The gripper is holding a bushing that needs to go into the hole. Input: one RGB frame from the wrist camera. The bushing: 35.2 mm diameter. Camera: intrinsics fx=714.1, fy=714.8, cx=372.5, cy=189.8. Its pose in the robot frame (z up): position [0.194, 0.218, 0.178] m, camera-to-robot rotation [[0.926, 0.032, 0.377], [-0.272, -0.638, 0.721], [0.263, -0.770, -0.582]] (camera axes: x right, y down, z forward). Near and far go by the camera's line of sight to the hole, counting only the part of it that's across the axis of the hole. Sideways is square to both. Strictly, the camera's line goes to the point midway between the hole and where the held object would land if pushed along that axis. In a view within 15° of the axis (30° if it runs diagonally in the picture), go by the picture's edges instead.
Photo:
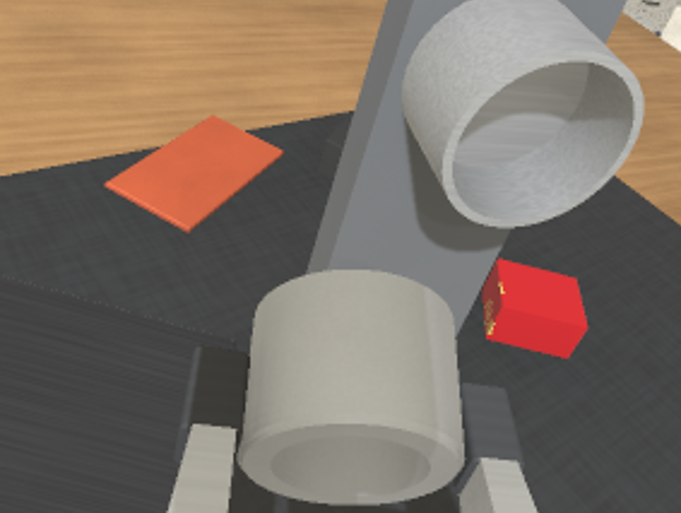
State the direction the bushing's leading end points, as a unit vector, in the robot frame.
[0.23, 0.95, 0.19]
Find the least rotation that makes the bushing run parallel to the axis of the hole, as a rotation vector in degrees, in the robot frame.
[-11, 0, 13]
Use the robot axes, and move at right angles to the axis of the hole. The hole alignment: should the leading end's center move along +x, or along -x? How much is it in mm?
+x, 31.9 mm
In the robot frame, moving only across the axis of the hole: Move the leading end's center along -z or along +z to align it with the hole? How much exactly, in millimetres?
+z, 32.0 mm
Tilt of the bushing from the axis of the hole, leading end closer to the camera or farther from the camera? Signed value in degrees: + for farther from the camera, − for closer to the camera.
-0.2
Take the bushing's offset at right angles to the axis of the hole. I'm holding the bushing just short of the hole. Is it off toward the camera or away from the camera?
It's off away from the camera.
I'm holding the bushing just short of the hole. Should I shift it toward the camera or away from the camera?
I should shift it toward the camera.
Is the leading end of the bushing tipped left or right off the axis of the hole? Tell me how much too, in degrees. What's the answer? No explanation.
Right, 17.4 deg
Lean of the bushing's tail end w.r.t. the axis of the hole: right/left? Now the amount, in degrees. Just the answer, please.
Left, 17.4 deg
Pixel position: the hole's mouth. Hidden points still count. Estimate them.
[544, 147]
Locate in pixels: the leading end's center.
[354, 327]
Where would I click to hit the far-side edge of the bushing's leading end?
[389, 371]
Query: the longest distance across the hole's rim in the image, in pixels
201 px
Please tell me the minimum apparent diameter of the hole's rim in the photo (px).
133 px
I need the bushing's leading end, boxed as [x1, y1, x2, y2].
[254, 269, 453, 373]
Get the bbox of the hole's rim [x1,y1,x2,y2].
[452, 61, 633, 219]
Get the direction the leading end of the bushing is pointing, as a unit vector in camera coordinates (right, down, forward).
[0.00, -0.75, 0.67]
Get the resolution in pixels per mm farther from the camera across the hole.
3.8
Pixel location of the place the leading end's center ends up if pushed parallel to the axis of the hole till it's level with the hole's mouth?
[336, 273]
